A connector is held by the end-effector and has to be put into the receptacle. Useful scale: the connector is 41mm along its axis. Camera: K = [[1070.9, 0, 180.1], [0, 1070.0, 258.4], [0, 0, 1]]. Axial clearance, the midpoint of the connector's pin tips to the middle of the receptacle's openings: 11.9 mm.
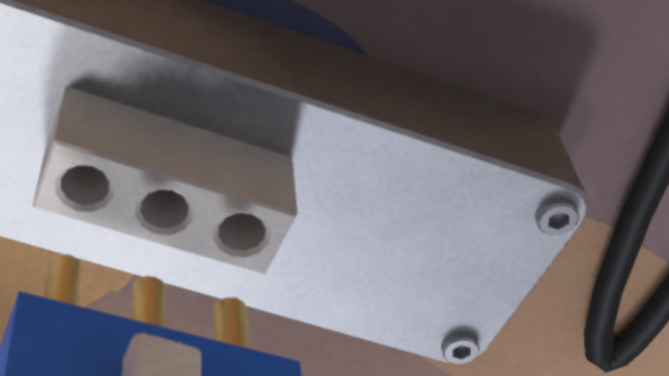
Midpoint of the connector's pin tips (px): [149, 288]
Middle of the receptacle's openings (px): [164, 212]
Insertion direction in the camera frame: [0.03, -0.64, 0.77]
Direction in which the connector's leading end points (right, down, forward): [0.00, -0.65, 0.76]
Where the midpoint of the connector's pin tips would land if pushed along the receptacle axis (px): [153, 234]
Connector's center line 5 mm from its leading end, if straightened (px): [147, 312]
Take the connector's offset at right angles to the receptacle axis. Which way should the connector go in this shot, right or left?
It should go right.
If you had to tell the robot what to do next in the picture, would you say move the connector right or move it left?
I'd say move it right.
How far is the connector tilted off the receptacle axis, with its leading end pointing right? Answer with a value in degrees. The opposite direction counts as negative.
-2
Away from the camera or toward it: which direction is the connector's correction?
Toward the camera.
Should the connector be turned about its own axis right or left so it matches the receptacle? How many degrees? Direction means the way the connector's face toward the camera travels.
0°
